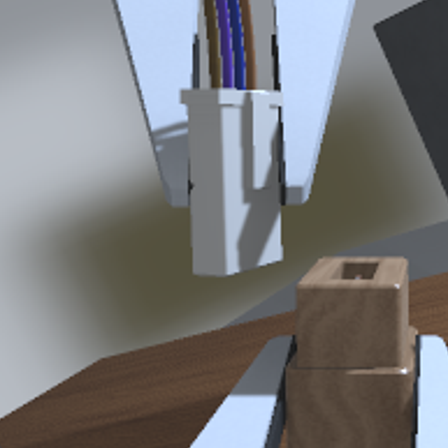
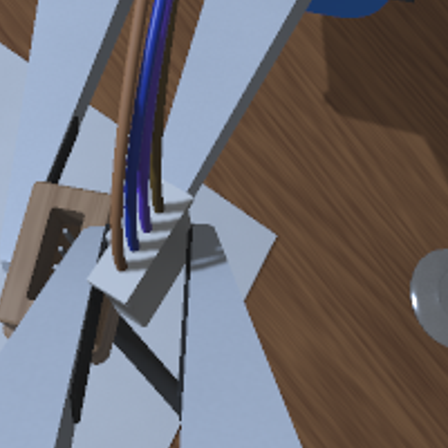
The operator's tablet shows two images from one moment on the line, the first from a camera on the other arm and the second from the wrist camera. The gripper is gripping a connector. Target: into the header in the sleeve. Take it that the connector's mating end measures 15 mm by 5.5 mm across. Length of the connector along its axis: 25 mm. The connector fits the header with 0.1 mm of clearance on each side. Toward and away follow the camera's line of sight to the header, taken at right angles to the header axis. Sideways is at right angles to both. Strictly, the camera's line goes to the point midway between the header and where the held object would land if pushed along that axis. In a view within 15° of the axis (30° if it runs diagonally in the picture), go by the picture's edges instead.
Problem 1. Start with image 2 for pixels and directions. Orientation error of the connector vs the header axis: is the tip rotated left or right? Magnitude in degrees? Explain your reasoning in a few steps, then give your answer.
Tip at (156, 278)
20 mm back along its center line: (144, 246)
If it were straight, that would be at (144, 246)
The difference has a component of 0.0 px left
At about 7.42 px/mm, that's 0.0 / 7.42 = 0.0 mm
Its tail end leans asin(0.0 / 20) = 0° that way
Final answer: 0°
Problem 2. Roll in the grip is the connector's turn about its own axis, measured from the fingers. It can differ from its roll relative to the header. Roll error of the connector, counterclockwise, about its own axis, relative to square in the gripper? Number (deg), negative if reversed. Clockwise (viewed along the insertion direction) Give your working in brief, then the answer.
Across its tip, its midline runs from (130, 320) to (182, 238)
Square in the fingers, that would run from (155, 326) to (157, 232)
So it's rolled about 32° clockwise
Final answer: -32
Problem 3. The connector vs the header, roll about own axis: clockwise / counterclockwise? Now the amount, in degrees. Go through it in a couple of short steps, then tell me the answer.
Across its tip, its midline runs from (130, 320) to (182, 238)
Matched to the header, that would run from (145, 326) to (167, 232)
So it's rolled about 20° clockwise
Final answer: Clockwise, 20°
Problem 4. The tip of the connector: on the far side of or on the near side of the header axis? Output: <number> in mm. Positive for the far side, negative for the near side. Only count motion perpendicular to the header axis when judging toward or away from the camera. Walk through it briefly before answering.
Image 2: tip at (156, 278), header at (56, 255)
Image 1: tip at (239, 268), header at (356, 269)
Let g be the gap along the axis, d the offset away from image 2's camera, and s the offset to the right in image 2
s ≈ 11.5 mm
In image 2 it looks -12.7 mm out along the axis: 0.31 g + 0.94 d - 0.12 s = -12.7
In image 1 it looks 0.5 mm out along the axis: 0.99 g - 0.13 d - 0.1 s = 0.5
Solving: g = 0.1 mm, d = -12.1 mm
Final answer: -12.1
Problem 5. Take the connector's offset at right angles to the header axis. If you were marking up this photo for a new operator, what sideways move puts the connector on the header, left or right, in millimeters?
Left, 11.5 mm
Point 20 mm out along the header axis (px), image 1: (354, 127)
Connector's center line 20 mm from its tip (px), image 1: (235, 126)
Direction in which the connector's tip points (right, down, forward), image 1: [0.00, 0.99, 0.13]
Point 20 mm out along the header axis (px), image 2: (28, 220)
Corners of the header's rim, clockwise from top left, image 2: (51, 206), (85, 212), (60, 305), (25, 298)
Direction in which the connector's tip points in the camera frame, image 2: [-0.01, 0.39, 0.92]
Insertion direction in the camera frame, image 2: [-0.01, 0.39, 0.92]
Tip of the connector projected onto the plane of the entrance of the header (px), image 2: (156, 278)
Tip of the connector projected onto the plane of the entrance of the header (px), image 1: (239, 269)
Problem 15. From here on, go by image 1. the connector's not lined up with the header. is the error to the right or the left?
to the left
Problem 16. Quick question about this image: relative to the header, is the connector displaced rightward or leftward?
It's displaced leftward.
